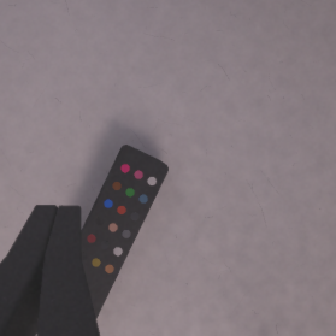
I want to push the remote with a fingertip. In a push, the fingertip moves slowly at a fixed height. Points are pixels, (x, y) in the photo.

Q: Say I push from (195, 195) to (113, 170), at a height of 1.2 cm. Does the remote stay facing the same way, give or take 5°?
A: No.
